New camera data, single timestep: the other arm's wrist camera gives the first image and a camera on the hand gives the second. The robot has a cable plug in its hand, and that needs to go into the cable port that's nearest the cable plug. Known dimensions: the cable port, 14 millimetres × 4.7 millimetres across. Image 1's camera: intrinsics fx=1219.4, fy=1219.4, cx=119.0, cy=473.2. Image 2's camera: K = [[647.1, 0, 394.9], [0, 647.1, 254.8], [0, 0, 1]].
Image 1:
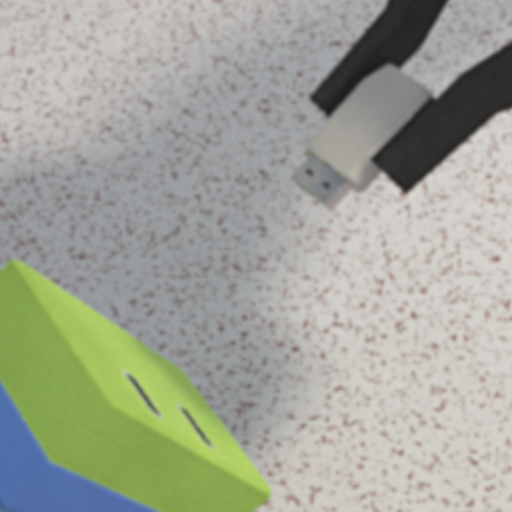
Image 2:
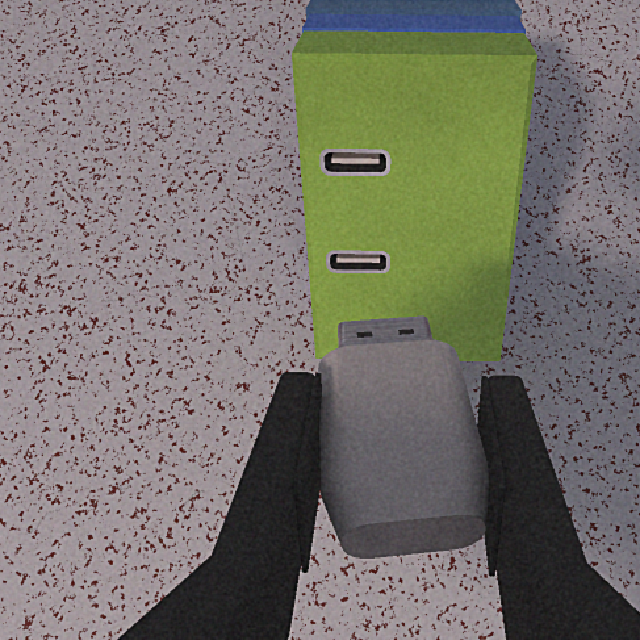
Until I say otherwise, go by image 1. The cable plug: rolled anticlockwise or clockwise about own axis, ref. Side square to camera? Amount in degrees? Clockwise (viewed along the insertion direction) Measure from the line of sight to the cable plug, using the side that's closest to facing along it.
Clockwise, 35.8°

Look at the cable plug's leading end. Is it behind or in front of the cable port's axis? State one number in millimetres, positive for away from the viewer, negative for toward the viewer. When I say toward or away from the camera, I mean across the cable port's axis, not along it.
4.2

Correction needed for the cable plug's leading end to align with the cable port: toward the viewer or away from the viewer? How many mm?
Toward, 4.2 mm

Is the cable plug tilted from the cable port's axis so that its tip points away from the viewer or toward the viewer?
Toward

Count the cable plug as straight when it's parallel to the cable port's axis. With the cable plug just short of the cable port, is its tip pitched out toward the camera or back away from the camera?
Out toward the camera
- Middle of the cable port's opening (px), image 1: (143, 394)
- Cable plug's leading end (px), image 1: (310, 194)
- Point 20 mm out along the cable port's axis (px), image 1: (204, 337)
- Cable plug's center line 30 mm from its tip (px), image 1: (402, 93)
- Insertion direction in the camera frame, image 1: [-0.71, 0.66, 0.25]
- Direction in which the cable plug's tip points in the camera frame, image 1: [-0.67, 0.73, 0.14]
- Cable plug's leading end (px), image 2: (383, 328)
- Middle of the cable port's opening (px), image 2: (355, 162)
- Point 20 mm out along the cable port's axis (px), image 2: (348, 204)
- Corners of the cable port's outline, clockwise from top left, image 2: (323, 152), (386, 153), (386, 172), (324, 171)
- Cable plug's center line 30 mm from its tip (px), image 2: (410, 511)
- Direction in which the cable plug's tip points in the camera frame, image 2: [-0.11, -0.57, 0.81]
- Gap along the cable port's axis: 59.8 mm
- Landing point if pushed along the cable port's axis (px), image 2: (392, 159)
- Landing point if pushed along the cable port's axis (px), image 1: (125, 370)

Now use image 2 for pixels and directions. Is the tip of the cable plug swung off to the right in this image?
No.

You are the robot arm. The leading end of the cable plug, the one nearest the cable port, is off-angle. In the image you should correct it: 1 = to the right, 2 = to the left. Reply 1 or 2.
1
